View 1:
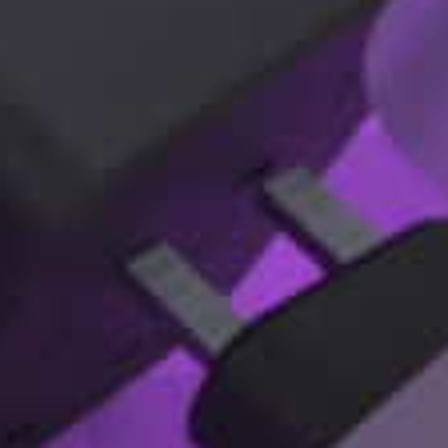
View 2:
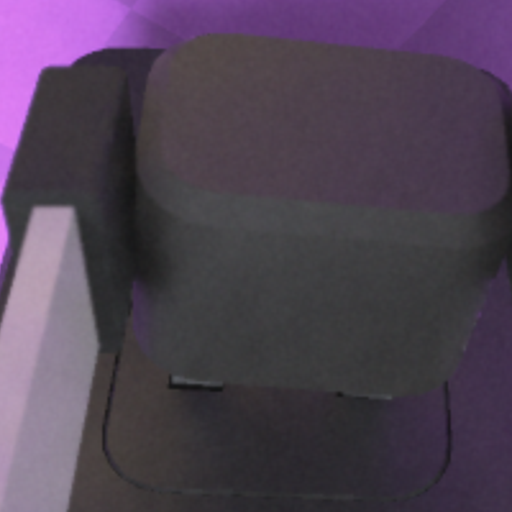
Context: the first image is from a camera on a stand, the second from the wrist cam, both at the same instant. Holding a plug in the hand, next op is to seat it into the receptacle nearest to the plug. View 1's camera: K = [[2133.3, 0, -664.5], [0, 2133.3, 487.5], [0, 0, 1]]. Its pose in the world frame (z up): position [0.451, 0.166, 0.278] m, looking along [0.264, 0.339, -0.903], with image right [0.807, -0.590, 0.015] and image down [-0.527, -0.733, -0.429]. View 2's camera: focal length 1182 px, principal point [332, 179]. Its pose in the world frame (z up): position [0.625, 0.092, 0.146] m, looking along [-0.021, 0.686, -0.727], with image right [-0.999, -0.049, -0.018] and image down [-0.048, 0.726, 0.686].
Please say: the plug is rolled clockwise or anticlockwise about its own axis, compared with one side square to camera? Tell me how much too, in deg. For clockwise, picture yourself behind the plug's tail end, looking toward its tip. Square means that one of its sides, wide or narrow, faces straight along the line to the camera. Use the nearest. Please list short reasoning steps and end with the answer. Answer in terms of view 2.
Across its tip, its midline runs from [173, 370] to [390, 387]
Square to the camera, that would run from [176, 356] to [389, 401]
So it's rolled about 8° anticlockwise
=> anticlockwise, 8°
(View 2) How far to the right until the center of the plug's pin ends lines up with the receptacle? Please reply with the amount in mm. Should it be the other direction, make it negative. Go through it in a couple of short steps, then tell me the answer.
Tip at [283, 379], receptacle at [281, 378]
Gap along the axis ≈ 1.5 mm
Pushed straight in, it lands at [282, 386]
Its miss has a component of 2.1 px to the right
Scale that way ≈ 7.64 px/mm
Offset = 2.1 / 7.64 = 0.3 mm
=> -0.3
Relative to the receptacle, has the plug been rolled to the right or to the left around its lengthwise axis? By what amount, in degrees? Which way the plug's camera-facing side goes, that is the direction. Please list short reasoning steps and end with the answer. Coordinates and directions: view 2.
Across its tip, its midline runs from [173, 370] to [390, 387]
Matched to the receptacle, that would run from [173, 368] to [390, 389]
So it's rolled about 1° to the right
=> right, 1°
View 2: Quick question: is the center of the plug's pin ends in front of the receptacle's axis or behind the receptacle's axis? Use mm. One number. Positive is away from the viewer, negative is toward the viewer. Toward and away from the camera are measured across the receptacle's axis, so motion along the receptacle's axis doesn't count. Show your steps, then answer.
View 2: tip at [283, 379], receptacle at [281, 378]
View 1: tip at [206, 221], receptacle at [195, 216]
Let g be the gap along the axis, d the offset away from view 2's camera, and s the offset to the right in view 2
s ≈ 0.3 mm
In view 2 it looks 0.0 mm out along the axis: 0.6 g + 0.8 d = 0.0
In view 1 it looks 1.3 mm out along the axis: 0.98 g + 0.14 d - 0.11 s = 1.3
Solving: g = 1.5 mm, d = -1.1 mm
=> -1.1
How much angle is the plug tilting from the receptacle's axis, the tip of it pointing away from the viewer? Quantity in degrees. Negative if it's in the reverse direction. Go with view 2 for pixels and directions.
+6
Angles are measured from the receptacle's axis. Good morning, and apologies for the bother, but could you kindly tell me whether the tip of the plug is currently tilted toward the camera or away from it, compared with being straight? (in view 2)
Away
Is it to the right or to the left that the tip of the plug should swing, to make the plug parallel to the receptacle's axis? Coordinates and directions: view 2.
right
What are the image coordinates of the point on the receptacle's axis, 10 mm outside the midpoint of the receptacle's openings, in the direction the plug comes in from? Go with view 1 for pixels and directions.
[253, 271]
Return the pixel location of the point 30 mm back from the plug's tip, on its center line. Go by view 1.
[382, 390]
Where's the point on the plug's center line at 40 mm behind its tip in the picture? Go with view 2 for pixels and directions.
[324, 183]
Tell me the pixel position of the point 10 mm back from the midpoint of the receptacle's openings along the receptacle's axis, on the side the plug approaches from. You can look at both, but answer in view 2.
[282, 330]
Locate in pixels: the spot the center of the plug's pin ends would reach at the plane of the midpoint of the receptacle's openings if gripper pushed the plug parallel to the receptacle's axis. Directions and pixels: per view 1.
[197, 212]
